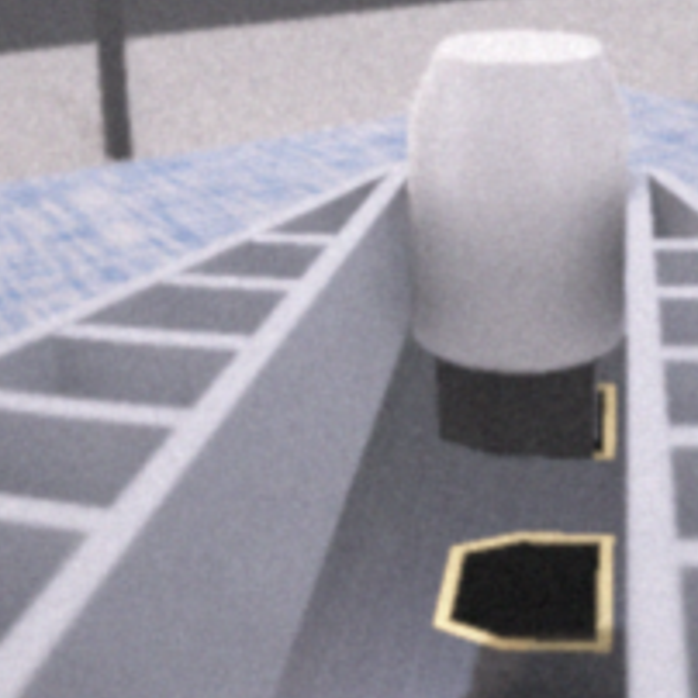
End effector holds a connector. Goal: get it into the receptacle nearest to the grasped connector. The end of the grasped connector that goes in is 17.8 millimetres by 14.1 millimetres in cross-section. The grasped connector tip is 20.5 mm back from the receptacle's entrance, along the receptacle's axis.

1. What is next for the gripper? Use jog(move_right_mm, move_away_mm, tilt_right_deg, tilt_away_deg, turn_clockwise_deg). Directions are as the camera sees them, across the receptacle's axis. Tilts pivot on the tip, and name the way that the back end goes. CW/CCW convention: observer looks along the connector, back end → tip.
jog(0.0, 0.0, -1, 0, 0)
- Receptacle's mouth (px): [527, 588]
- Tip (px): [521, 413]
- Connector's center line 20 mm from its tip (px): [519, 214]
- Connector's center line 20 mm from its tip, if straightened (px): [517, 214]
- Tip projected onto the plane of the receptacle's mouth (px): [527, 588]
